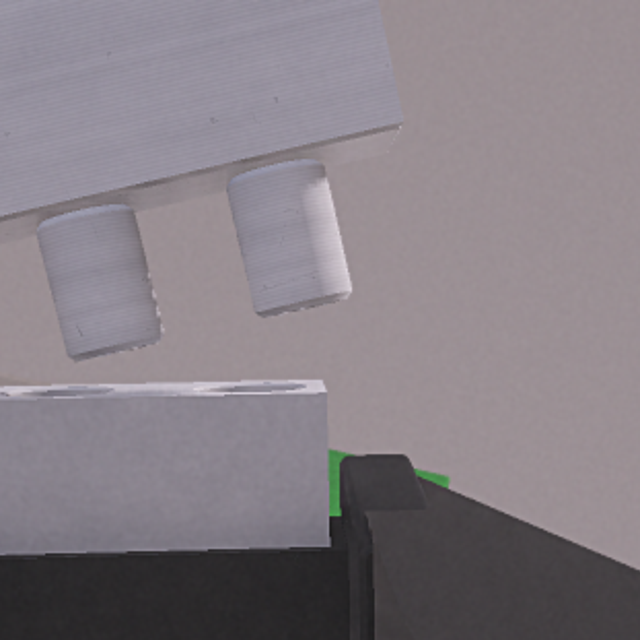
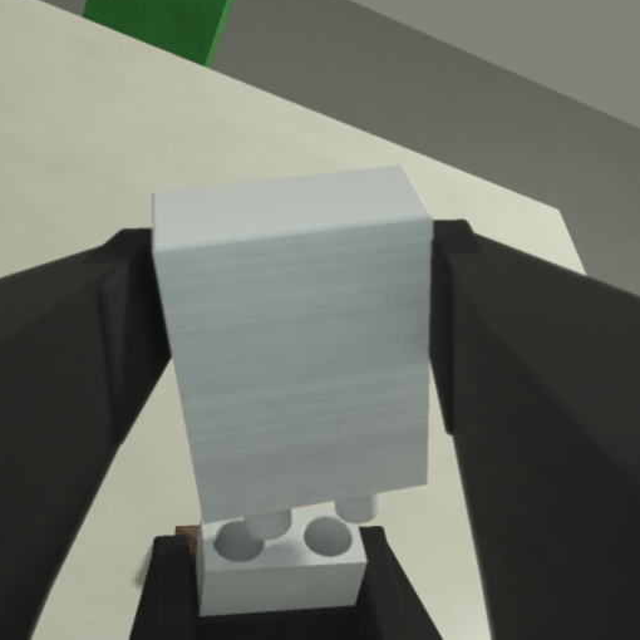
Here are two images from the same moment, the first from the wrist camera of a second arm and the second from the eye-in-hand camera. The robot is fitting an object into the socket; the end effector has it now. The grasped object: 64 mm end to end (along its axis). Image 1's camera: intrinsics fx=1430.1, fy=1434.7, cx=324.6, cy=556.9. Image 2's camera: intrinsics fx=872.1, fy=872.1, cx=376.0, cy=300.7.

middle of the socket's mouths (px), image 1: (154, 389)
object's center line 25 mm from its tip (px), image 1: (139, 31)
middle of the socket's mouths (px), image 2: (283, 538)

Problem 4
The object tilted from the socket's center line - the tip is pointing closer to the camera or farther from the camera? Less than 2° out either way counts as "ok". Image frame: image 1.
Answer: closer

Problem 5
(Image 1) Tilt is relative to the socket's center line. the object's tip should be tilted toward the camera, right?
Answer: no
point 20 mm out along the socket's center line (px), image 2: (299, 460)
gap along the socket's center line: 4.8 mm
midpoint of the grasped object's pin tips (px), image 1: (211, 330)

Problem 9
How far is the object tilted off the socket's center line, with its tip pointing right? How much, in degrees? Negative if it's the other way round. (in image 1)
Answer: 12
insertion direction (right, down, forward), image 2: [-0.19, 0.81, 0.55]
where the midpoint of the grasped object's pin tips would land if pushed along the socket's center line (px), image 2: (309, 533)
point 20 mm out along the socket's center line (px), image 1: (144, 145)
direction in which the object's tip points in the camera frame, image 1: [0.22, 0.96, 0.16]

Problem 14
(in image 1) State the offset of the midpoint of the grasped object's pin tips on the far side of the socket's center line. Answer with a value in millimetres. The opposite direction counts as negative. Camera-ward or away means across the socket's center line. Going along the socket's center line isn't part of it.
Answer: 0.4
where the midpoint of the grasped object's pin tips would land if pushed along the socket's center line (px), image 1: (213, 387)
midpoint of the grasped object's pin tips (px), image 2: (313, 516)

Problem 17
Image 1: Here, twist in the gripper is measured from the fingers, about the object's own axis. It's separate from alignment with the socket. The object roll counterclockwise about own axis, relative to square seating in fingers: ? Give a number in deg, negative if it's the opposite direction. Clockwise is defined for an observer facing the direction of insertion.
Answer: 11
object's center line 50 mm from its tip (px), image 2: (294, 286)

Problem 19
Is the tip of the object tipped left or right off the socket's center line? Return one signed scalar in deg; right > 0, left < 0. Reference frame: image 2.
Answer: 12

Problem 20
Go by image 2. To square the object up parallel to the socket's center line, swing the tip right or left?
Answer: left

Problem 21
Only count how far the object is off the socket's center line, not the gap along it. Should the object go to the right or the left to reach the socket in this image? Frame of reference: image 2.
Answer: The left

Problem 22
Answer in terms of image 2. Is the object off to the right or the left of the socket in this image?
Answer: The right
